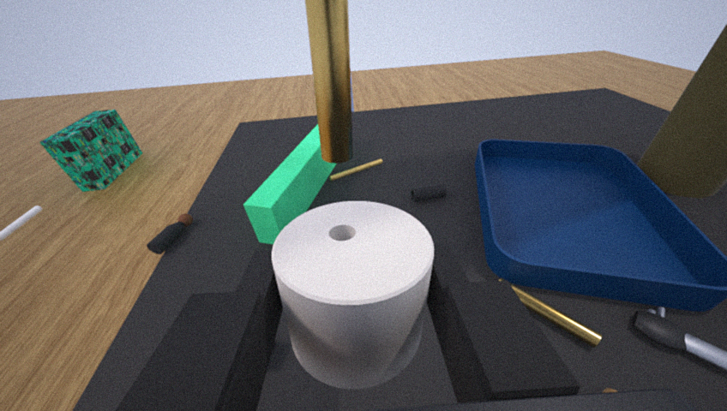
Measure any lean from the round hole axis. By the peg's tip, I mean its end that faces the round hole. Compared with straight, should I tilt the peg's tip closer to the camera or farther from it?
Closer to the camera.
